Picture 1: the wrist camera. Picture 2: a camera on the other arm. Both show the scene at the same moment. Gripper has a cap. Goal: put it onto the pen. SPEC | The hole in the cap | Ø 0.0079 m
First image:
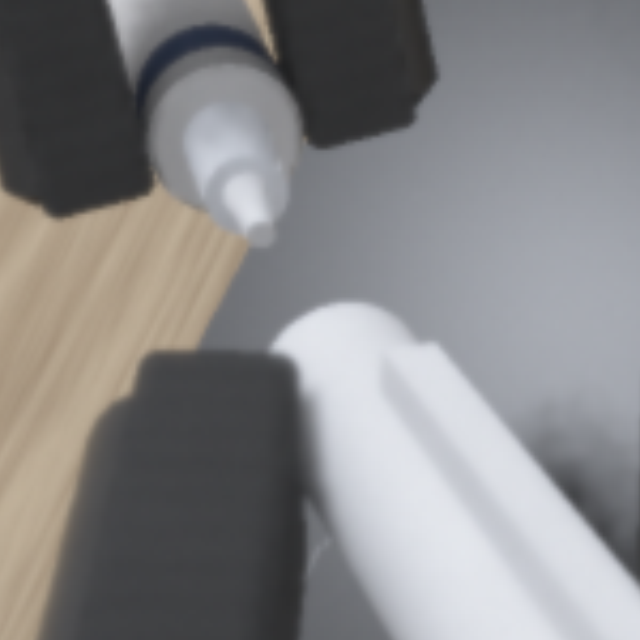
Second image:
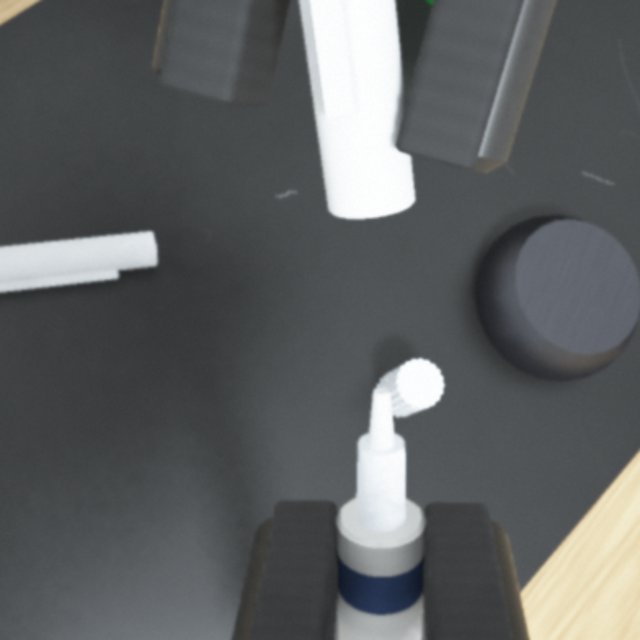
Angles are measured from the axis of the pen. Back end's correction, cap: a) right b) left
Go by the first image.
b
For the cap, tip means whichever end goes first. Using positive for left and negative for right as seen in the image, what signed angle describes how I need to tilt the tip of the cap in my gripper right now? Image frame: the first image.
-6.6°
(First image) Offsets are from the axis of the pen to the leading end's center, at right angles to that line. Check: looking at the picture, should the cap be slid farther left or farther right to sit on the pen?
Farther left
